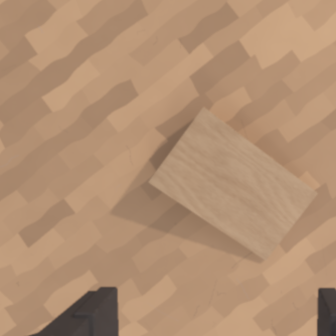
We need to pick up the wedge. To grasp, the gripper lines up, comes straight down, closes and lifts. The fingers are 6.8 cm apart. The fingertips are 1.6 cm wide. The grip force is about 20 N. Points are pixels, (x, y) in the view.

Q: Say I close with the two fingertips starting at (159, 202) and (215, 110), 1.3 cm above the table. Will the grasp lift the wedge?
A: Yes
